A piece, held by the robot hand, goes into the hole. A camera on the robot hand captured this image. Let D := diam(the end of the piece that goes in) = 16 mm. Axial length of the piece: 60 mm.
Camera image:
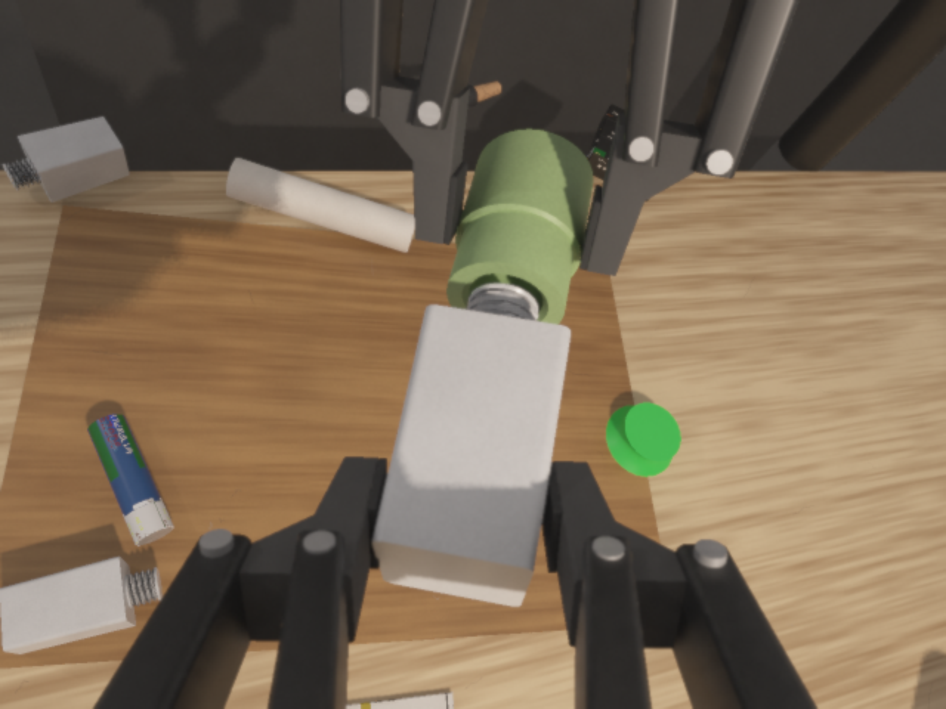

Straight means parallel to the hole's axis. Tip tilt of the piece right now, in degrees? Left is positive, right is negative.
+2°

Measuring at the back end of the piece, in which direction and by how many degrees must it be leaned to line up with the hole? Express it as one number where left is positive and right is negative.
+2°

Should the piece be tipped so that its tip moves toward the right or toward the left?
Its tip should move toward the right.
